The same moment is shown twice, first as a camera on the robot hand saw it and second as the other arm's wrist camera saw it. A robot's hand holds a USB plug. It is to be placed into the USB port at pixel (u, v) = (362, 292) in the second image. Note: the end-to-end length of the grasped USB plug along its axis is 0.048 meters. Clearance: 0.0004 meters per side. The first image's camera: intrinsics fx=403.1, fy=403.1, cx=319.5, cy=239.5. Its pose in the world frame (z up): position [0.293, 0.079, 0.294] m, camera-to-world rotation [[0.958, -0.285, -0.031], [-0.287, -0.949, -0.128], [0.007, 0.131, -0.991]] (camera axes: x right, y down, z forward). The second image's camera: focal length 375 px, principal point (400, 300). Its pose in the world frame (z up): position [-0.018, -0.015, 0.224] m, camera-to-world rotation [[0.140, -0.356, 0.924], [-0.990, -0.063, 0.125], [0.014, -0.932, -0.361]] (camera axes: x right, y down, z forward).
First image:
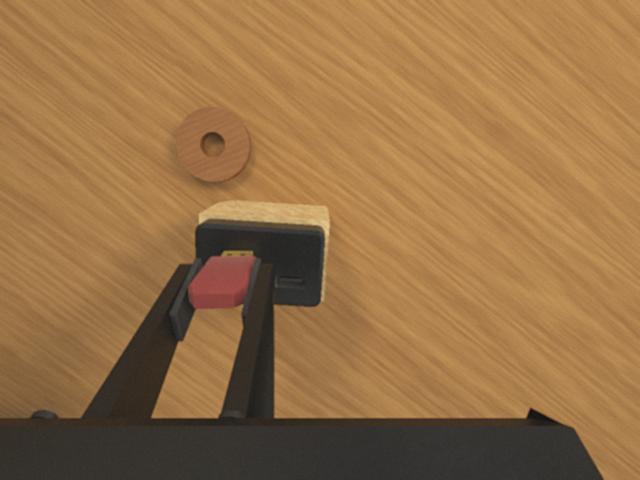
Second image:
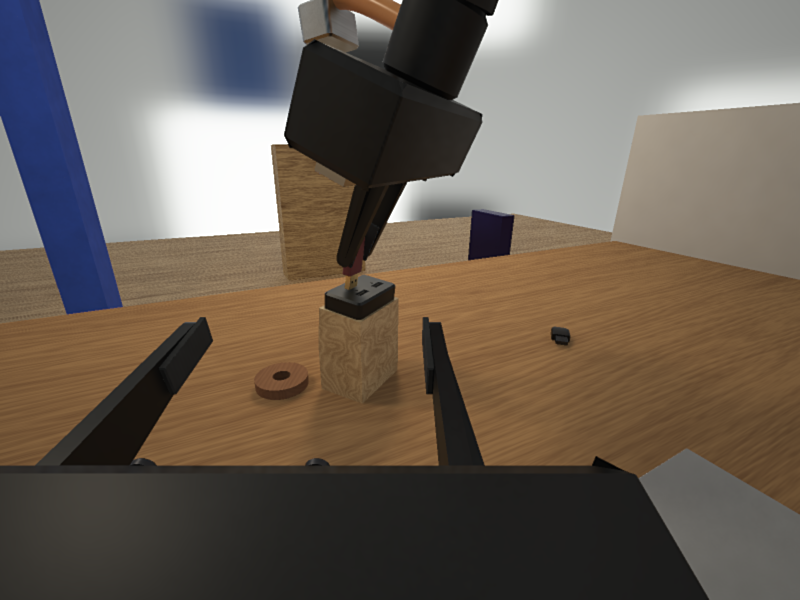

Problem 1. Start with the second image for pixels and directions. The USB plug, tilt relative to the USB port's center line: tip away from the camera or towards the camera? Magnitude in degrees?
Towards, 1°
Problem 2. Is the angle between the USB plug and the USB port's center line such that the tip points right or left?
Left
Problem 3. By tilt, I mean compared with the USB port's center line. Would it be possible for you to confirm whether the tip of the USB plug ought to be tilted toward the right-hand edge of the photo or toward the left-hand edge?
It ought to be tilted toward the right-hand edge.
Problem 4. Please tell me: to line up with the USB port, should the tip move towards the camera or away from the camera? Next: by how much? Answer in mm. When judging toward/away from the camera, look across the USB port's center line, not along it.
Towards, 5.9 mm
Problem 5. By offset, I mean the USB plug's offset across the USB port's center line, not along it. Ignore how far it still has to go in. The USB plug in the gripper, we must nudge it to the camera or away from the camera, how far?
To the camera, 5.9 mm.
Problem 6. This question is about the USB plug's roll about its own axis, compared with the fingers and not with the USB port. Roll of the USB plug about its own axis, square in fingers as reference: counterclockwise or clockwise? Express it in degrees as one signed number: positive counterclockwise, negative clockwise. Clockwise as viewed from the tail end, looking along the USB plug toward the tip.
0
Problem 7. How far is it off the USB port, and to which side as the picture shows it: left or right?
9.1 mm to the left
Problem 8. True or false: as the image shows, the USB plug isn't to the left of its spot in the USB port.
False
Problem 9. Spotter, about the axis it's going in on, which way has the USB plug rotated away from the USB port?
Counterclockwise
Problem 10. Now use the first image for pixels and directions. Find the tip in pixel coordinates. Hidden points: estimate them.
(238, 255)
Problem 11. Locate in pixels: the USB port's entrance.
(239, 279)
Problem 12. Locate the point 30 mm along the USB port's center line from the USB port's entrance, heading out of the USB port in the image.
(222, 306)
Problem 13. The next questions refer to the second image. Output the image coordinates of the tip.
(350, 287)
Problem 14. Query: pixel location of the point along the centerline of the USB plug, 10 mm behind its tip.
(351, 275)
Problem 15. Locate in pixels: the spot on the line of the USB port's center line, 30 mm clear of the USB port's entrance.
(364, 255)
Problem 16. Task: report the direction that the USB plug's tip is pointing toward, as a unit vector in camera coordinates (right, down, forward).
[-0.14, 0.91, 0.38]
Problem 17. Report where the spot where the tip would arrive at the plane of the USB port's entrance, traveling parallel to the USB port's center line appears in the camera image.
(350, 288)
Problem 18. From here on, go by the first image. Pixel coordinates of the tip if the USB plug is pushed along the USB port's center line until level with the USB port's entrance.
(239, 255)
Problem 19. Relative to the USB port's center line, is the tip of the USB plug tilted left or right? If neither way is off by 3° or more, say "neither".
neither
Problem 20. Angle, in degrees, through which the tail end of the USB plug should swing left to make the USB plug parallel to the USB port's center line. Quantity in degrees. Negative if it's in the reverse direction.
2
